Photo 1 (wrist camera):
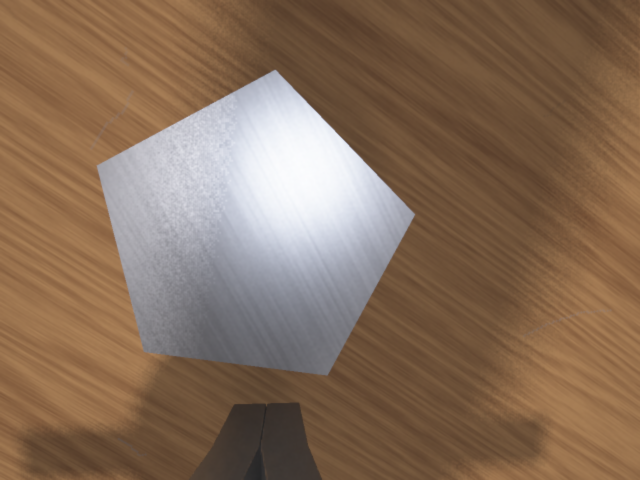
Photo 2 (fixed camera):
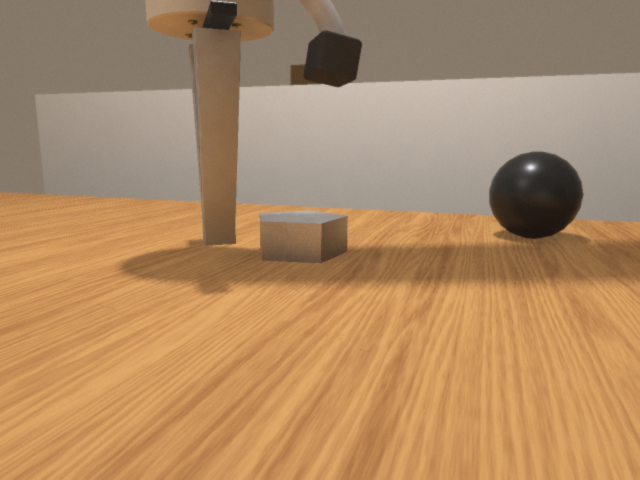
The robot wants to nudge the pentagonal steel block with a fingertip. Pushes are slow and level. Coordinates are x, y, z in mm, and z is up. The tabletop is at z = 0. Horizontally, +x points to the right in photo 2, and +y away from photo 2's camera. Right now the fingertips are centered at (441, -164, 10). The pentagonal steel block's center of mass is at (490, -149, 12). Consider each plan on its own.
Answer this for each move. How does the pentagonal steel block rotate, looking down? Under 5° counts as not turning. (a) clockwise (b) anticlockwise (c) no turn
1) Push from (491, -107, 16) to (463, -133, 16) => b
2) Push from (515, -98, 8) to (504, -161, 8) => a
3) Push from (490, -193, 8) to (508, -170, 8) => b
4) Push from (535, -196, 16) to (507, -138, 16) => b
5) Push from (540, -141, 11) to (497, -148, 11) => c
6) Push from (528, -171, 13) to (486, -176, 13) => a
